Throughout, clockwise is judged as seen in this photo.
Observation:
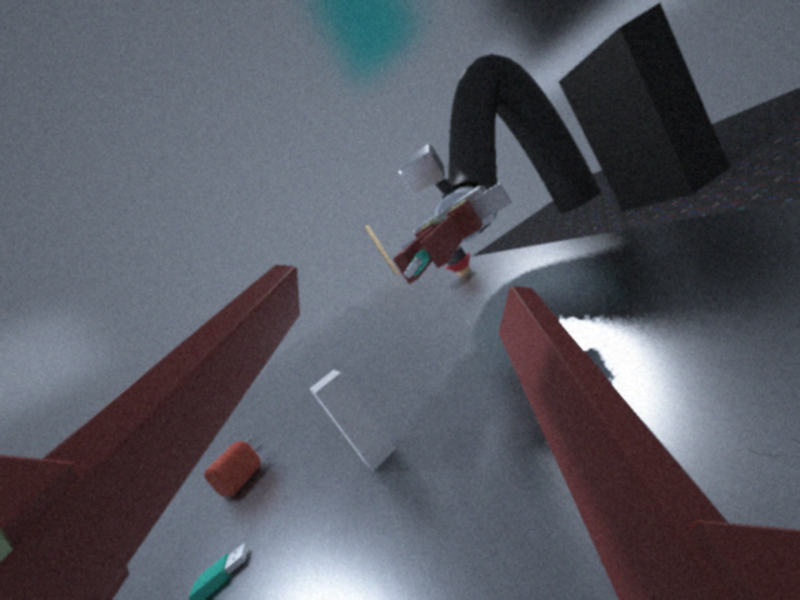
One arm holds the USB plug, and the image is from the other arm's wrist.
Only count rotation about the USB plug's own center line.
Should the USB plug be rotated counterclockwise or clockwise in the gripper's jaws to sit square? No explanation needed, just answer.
Clockwise
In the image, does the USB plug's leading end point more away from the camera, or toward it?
Toward
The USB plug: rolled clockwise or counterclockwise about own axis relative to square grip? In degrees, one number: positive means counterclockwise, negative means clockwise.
24
